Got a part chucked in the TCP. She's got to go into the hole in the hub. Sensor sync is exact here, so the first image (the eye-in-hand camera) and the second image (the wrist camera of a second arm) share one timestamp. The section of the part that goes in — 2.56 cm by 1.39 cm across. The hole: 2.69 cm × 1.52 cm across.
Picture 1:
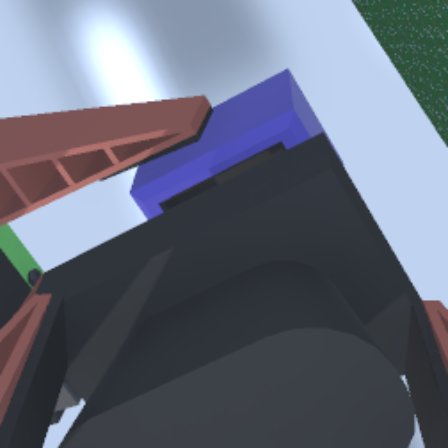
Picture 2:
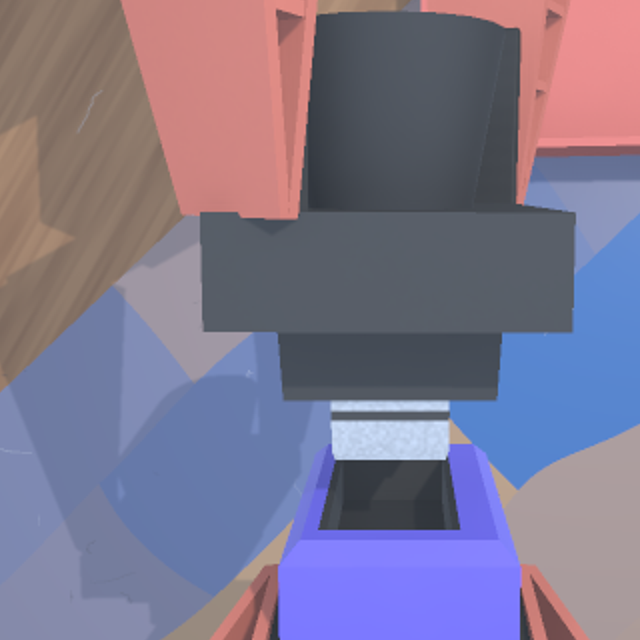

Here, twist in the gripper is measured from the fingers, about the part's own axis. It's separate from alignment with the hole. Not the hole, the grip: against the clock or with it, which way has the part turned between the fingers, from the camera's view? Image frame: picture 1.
against

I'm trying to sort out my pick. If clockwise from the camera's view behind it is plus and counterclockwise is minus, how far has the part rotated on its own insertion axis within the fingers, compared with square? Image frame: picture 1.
-30°
